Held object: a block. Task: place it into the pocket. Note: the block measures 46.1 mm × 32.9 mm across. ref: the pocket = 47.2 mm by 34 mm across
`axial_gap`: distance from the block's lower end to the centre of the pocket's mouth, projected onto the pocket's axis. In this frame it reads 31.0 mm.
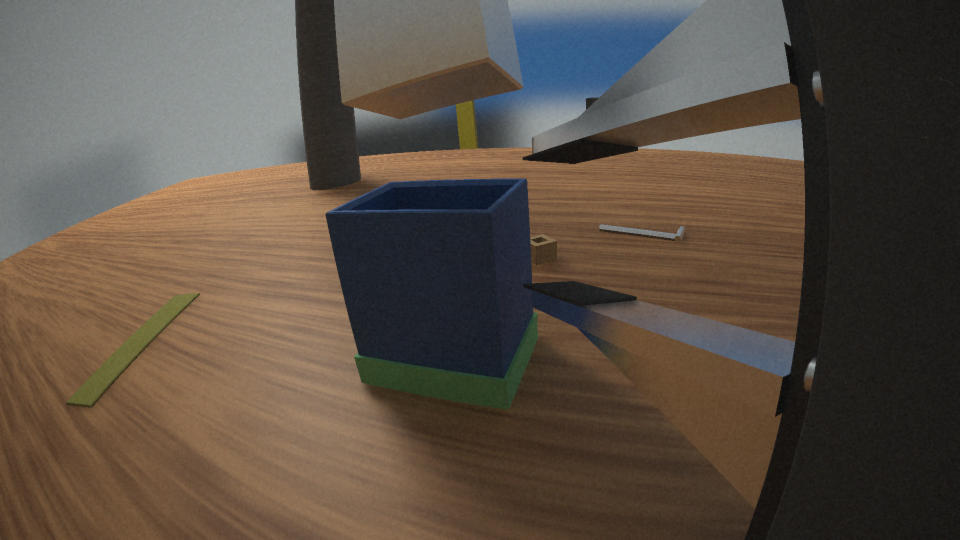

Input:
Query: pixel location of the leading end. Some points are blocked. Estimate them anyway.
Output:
(436, 94)

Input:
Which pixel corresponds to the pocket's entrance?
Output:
(429, 193)

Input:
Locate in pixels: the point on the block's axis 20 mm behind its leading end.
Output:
(428, 36)

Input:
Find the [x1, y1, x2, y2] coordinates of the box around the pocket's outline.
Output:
[340, 180, 514, 209]

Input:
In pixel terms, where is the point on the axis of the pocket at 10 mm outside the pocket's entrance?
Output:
(426, 162)

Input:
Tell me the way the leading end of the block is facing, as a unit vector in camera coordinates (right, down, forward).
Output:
[0.14, 0.98, 0.13]

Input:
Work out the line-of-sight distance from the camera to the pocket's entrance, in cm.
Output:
13.8 cm

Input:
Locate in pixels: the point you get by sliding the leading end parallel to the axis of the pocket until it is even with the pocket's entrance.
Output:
(447, 192)

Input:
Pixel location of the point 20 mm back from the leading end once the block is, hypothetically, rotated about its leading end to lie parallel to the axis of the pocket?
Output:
(429, 31)

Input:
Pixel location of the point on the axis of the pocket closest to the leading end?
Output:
(418, 97)

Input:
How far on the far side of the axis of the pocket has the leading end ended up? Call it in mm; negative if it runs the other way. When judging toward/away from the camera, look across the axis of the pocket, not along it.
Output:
-2

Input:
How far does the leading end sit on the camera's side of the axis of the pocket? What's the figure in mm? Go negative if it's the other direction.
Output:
2

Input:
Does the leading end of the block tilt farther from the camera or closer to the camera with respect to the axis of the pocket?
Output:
closer

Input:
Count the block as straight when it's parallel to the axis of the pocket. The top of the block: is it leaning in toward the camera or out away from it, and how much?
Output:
Out away from the camera, 16 degrees

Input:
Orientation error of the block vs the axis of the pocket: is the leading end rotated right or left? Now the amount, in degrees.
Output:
1° right

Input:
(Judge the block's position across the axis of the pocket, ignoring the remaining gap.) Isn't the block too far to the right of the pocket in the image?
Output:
Yes

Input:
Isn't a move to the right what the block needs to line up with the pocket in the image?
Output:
No

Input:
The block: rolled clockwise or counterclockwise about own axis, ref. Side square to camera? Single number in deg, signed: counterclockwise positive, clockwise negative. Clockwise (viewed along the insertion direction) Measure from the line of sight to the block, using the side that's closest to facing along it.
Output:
-24
